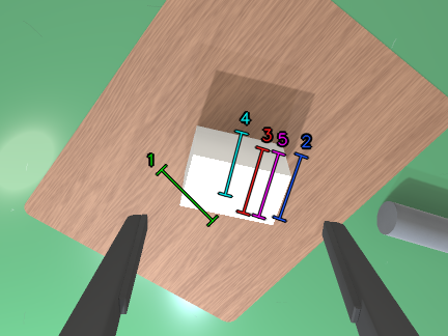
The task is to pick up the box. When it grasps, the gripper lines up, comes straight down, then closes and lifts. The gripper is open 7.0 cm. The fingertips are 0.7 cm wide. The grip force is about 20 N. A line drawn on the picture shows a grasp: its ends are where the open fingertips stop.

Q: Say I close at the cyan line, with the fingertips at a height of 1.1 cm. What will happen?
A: It's held firmly, and lifts cleanly.
